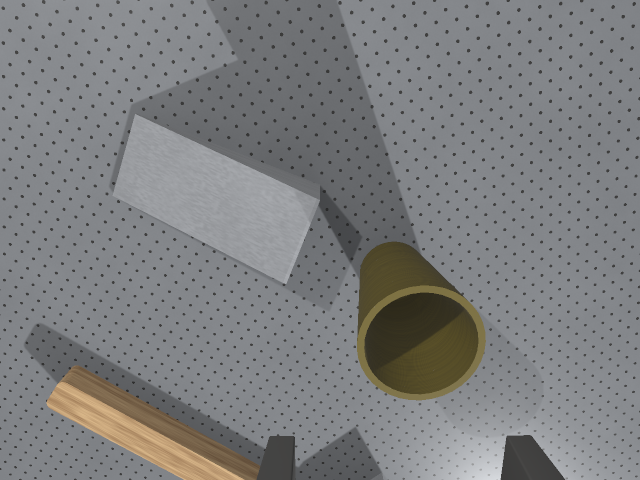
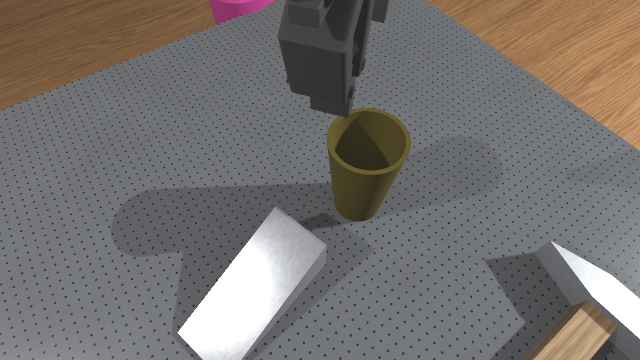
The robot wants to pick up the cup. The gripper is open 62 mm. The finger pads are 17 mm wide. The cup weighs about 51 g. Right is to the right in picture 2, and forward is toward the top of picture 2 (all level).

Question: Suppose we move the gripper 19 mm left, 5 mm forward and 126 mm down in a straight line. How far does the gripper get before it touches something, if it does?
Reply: About 93 mm
